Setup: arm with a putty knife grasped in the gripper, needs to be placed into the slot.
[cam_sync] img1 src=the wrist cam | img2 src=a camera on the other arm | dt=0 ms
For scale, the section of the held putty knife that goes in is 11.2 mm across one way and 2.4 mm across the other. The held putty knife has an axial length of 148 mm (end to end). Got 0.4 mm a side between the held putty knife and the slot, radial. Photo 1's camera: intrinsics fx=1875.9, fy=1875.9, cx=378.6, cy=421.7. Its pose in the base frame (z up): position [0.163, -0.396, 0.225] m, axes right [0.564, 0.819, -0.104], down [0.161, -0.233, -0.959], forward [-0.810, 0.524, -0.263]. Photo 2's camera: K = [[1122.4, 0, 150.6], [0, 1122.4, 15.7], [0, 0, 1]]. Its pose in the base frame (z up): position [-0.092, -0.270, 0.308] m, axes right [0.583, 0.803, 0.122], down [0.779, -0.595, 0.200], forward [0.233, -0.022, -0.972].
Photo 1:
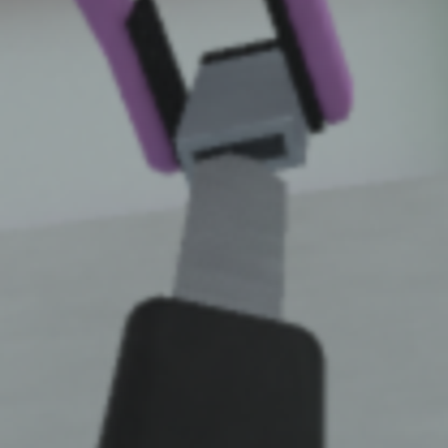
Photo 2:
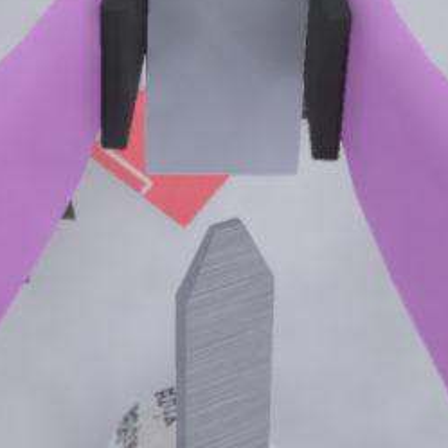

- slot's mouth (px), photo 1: (240,153)
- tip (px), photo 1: (241,160)
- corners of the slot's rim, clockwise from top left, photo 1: (191,151), (282,132), (288,156), (197,174)
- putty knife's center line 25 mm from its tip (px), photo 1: (234,230)
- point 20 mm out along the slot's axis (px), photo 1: (229,205)
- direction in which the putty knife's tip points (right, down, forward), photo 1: [-0.03, -0.44, 0.90]
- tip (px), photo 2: (226,223)
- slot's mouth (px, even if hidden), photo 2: (219,160)
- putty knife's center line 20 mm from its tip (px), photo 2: (224,373)
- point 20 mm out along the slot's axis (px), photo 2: (212,316)
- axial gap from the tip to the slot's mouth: 7.1 mm
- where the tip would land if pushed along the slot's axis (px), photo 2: (229,166)
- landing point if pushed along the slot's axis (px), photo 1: (245,143)

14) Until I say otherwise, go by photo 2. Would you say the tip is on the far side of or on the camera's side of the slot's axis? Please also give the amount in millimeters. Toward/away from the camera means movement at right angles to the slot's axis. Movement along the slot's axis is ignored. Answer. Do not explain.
1.1 mm to the camera's side

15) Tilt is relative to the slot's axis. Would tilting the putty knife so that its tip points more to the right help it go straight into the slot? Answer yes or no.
yes

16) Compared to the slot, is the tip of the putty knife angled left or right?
Left.

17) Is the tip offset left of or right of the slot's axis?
right

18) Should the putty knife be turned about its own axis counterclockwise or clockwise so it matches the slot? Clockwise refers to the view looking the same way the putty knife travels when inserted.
counterclockwise

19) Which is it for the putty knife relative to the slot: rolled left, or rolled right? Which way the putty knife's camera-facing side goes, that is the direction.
right

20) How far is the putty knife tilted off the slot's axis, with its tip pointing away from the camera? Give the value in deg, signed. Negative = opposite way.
-1
